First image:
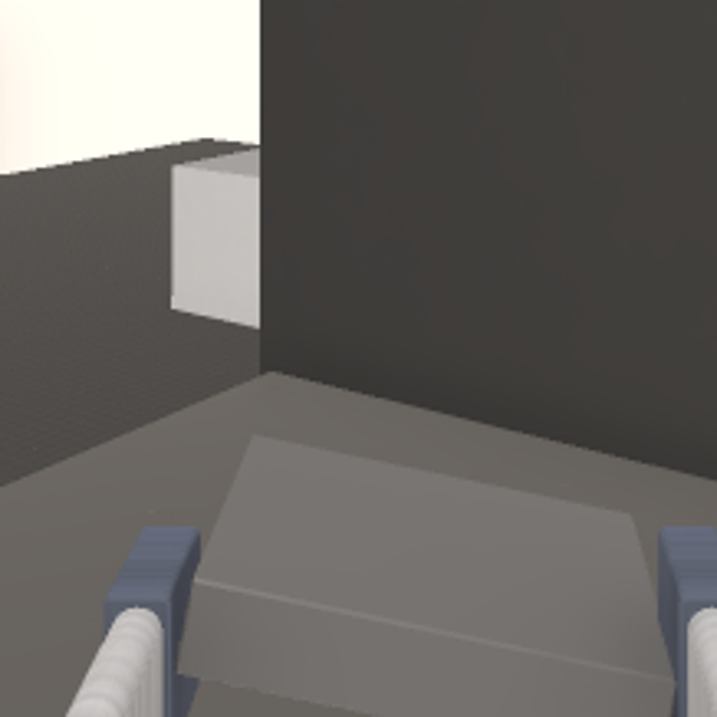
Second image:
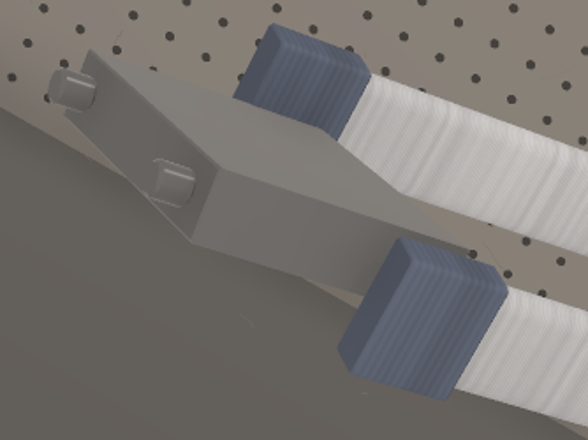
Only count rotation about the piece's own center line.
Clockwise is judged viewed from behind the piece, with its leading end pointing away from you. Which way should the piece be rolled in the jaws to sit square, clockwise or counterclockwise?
Counterclockwise
